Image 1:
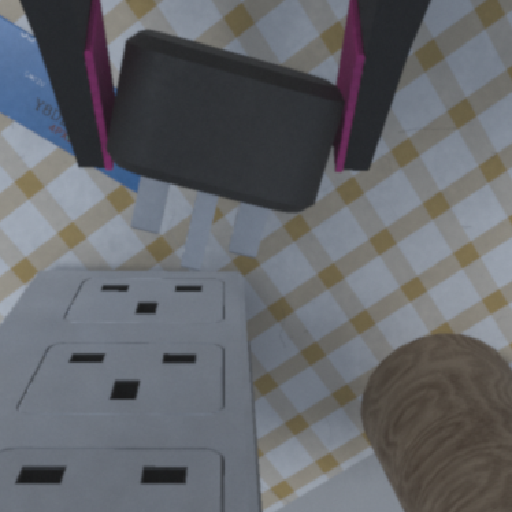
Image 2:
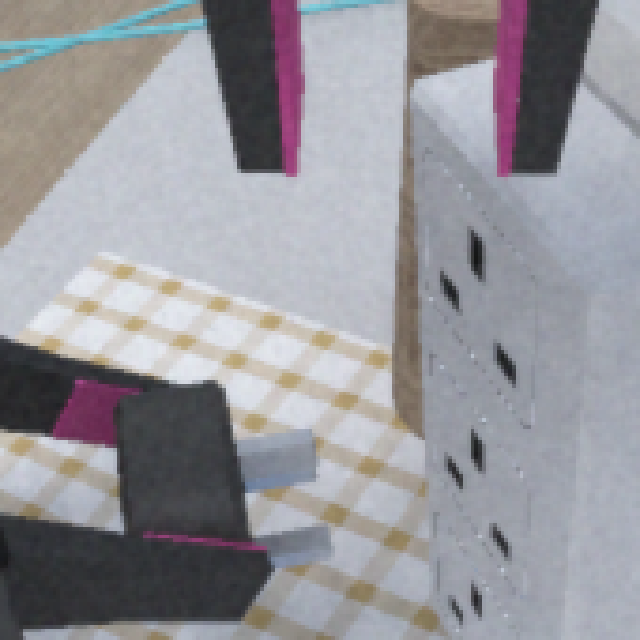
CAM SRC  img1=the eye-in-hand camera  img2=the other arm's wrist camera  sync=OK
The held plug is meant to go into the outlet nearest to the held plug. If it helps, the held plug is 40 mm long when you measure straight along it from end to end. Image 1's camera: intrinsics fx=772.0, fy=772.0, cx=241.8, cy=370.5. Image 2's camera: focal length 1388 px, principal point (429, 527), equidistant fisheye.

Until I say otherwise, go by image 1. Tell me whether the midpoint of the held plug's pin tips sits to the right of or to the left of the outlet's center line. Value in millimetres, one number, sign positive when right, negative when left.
14.7
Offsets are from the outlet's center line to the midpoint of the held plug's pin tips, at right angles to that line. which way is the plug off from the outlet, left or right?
right
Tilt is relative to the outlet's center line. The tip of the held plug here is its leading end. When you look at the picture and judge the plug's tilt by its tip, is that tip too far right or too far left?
The tip is too far left.
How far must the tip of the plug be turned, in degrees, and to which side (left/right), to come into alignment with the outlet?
14 degrees, right
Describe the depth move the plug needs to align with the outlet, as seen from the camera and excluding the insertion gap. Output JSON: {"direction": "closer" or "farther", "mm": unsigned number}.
{"direction": "farther", "mm": 2.7}
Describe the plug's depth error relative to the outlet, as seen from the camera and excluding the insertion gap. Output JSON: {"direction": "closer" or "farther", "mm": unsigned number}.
{"direction": "closer", "mm": 2.7}
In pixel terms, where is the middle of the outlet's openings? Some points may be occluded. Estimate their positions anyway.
(129, 375)
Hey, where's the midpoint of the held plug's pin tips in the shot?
(192, 253)
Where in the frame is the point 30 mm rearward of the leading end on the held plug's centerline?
(227, 109)
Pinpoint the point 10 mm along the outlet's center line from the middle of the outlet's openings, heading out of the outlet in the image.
(126, 334)
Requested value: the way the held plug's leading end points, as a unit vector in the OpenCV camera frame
[-0.25, 0.88, 0.40]
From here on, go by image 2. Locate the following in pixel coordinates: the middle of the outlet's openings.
(477, 476)
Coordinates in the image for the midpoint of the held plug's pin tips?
(318, 472)
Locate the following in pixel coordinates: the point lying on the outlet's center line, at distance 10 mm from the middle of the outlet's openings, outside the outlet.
(433, 492)
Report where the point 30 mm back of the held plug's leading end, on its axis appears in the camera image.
(176, 497)
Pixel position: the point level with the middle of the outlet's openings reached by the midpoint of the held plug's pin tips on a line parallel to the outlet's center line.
(445, 425)
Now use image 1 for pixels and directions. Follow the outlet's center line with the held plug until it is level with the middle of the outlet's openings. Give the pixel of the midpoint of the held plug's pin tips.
(193, 378)
